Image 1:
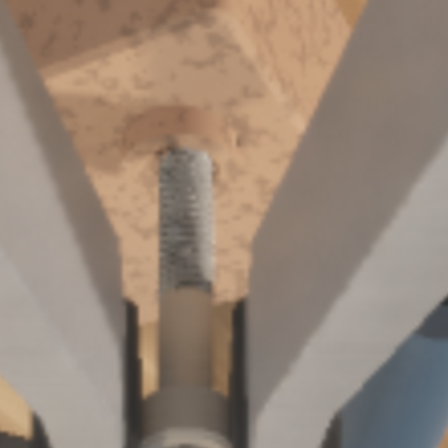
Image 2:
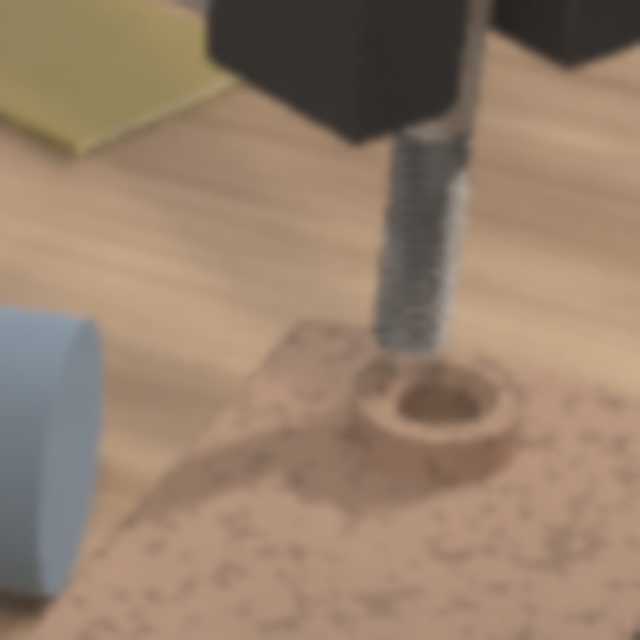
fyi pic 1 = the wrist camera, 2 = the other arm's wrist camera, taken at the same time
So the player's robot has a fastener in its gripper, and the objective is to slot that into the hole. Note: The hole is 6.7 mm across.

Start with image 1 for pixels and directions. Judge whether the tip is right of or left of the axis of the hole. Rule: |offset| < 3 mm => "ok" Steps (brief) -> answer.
Tip at [186, 163], hole at [178, 172]
Gap along the axis ≈ 2.1 mm
Pushed straight in, it lands at [186, 146]
Its miss has a component of 7.2 px right
Scale that way ≈ 9.03 px/mm
Offset = 7.2 / 9.03 = 0.8 mm
=> ok

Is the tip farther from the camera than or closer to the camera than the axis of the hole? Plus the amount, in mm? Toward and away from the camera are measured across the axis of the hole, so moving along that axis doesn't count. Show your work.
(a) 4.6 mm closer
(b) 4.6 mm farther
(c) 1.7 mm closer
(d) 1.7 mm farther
Image 1: tip at [186, 163], hole at [178, 172]
Image 2: tip at [410, 340], hole at [438, 393]
Let g be the gap along the axis, d the offset away from image 1's camera, and s the offset to the right in image 1
s ≈ 0.8 mm
In image 1 it looks -1.0 mm out along the axis: 0.8 g + 0.6 d = -1.0
In image 2 it looks 3.8 mm out along the axis: 0.86 g - 0.36 d + 0.37 s = 3.8
Solving: g = 2.2 mm, d = -4.6 mm
=> a

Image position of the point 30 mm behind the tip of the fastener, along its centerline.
[185, 410]

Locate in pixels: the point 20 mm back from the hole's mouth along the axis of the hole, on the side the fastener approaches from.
[178, 328]

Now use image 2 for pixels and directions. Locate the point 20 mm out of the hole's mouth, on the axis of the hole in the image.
[470, 142]

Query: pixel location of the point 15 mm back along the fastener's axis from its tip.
[431, 153]

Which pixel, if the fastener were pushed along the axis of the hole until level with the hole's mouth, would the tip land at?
[407, 364]
